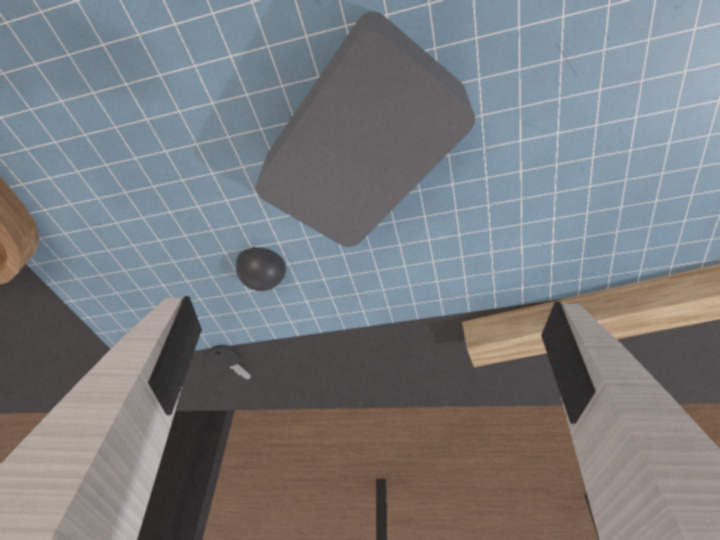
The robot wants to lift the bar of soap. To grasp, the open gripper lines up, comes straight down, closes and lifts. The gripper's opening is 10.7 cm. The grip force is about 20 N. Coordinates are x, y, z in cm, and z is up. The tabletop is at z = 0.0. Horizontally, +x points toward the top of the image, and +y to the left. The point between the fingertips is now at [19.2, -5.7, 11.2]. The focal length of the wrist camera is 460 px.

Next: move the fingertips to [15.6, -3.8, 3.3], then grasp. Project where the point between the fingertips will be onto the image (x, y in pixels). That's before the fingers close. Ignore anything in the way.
[331, 240]

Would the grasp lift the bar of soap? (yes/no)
no
